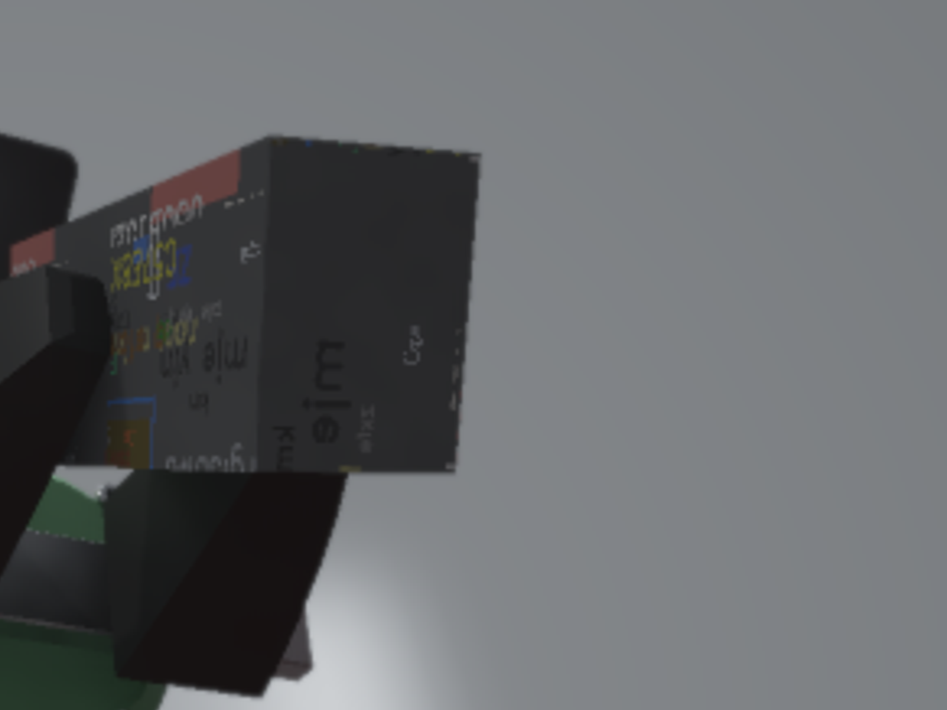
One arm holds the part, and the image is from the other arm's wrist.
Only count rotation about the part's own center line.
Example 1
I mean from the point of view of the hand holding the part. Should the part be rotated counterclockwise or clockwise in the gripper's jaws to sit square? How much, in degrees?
10° counterclockwise
